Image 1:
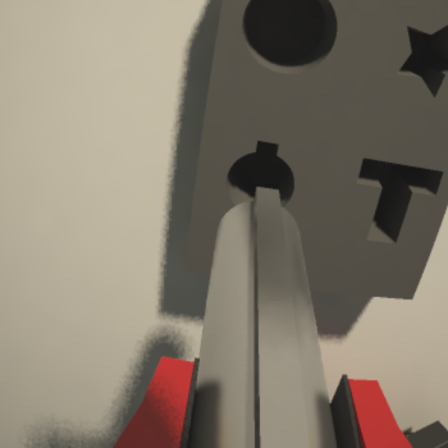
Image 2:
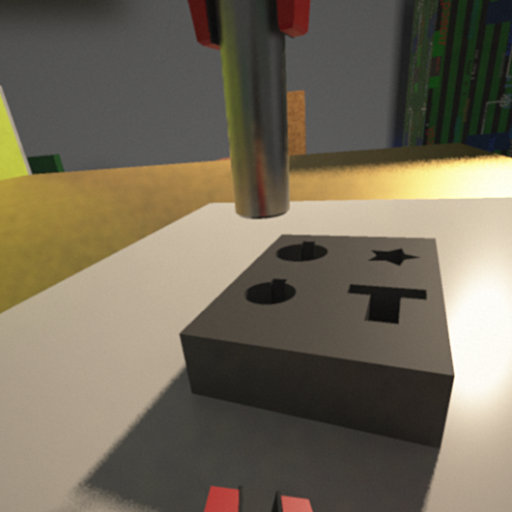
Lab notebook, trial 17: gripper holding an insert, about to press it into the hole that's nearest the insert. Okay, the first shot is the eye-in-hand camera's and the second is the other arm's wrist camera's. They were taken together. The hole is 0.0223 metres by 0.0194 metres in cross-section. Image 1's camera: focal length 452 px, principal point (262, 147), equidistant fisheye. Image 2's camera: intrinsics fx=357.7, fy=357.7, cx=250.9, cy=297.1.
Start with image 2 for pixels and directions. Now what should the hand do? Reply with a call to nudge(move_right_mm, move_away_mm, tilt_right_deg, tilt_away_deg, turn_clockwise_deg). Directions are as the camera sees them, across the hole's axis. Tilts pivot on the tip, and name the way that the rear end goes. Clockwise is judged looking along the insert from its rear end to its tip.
nudge(0.3, -0.3, -1, 0, 0)
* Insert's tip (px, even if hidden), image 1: (258, 235)
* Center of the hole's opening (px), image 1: (260, 184)
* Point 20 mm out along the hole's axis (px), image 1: (259, 216)
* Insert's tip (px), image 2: (262, 212)
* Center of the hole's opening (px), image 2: (269, 292)
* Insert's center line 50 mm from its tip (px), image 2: (251, 29)
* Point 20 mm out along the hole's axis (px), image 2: (265, 240)
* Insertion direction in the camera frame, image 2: [0.09, 0.89, 0.44]
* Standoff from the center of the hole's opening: 29.5 mm
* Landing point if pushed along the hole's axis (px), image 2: (268, 292)
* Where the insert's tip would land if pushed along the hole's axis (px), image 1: (259, 183)
